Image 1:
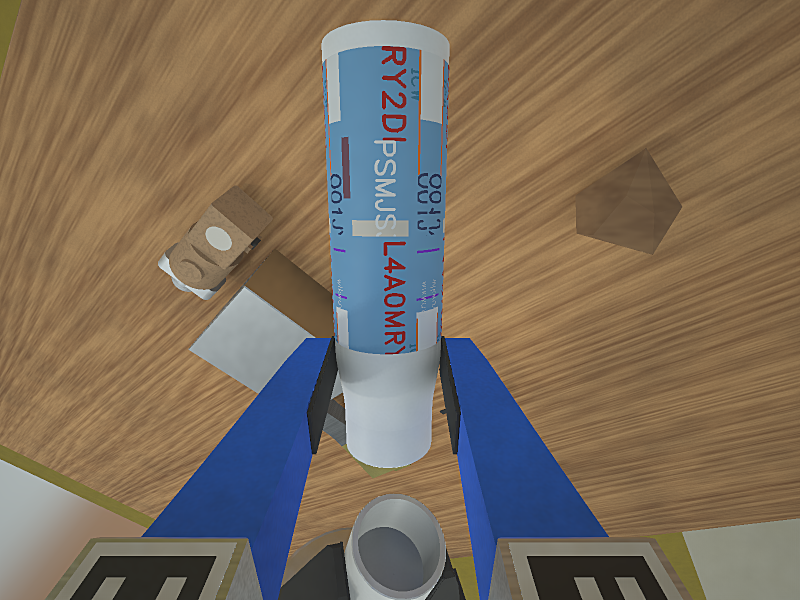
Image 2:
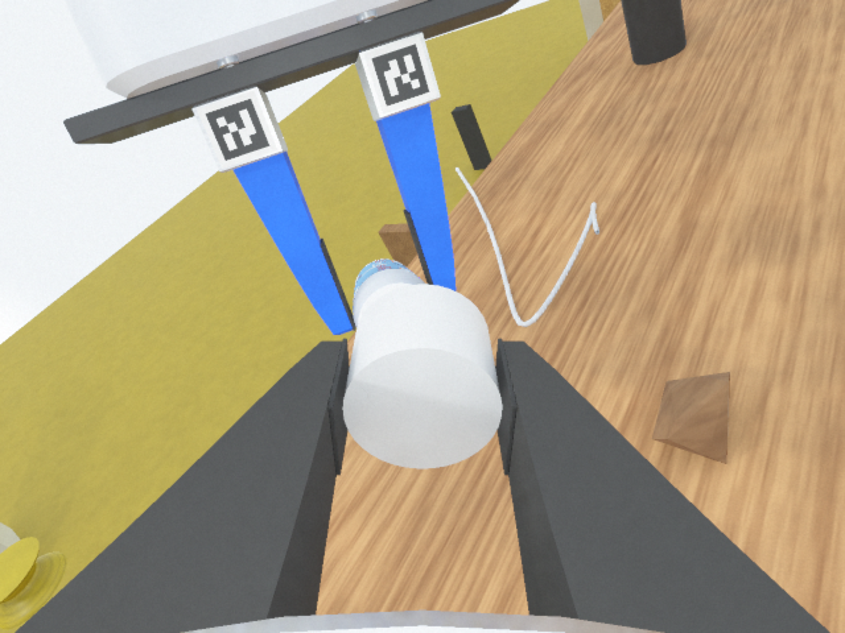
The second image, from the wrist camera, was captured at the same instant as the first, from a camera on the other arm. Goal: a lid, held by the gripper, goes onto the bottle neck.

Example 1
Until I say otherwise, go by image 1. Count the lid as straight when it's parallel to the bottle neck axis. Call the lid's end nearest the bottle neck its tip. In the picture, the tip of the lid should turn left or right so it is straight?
left

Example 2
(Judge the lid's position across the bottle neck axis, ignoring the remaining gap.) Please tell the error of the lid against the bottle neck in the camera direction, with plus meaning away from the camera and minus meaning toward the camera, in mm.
-1.0 mm

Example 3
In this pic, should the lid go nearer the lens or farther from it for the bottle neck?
Farther

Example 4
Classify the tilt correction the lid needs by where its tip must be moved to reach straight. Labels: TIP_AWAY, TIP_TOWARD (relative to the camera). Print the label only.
TIP_AWAY

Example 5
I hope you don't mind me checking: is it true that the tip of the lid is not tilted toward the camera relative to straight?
No

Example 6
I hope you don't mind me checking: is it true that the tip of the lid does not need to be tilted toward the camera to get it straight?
Yes

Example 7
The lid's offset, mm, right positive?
2.8 mm
